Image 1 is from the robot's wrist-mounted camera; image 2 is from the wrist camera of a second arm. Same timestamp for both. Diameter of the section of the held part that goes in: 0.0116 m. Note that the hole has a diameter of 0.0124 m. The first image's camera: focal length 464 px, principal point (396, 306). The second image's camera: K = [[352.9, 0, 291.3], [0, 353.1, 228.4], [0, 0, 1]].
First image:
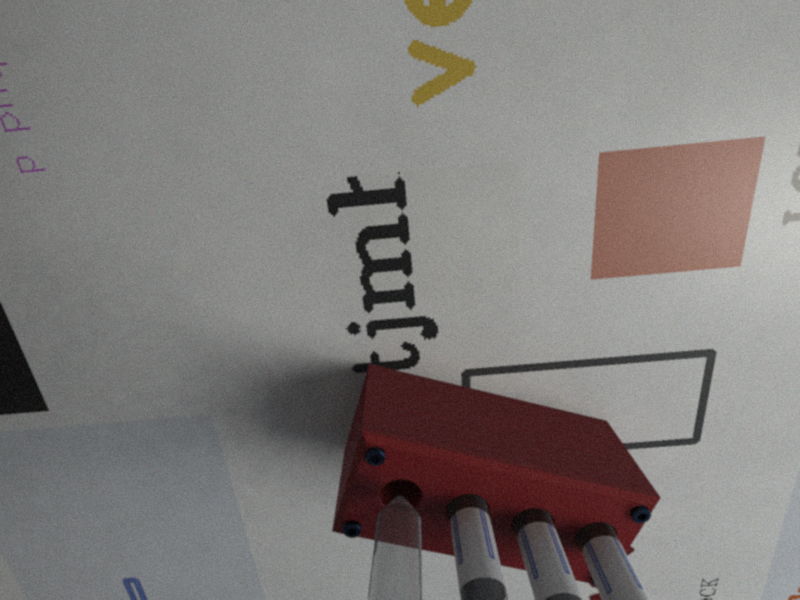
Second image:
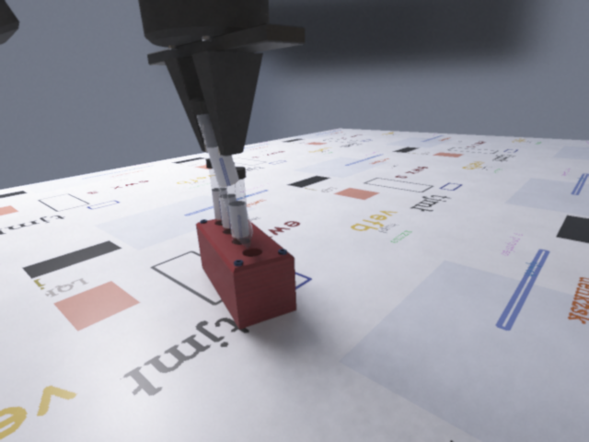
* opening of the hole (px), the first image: (400, 496)
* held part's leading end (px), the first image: (399, 500)
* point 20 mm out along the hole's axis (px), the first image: (401, 555)
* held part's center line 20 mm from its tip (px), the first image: (397, 547)
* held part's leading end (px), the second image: (247, 246)
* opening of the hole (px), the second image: (252, 252)
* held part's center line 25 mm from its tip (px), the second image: (237, 211)
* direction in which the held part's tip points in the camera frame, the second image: [0.18, 0.84, 0.52]
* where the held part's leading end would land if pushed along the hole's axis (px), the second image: (248, 254)
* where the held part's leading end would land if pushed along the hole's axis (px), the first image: (399, 487)
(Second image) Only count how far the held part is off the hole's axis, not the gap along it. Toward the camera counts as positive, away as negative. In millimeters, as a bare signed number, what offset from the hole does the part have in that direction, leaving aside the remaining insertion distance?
2.3
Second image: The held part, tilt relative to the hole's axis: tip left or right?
right
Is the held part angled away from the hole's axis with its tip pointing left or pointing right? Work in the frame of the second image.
right
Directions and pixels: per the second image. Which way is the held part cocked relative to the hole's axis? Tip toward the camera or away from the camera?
away
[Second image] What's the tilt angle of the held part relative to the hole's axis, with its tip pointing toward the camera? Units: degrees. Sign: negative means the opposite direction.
-9
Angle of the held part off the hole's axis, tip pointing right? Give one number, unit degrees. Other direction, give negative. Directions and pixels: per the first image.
2
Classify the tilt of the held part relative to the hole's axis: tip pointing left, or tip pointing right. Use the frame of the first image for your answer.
right
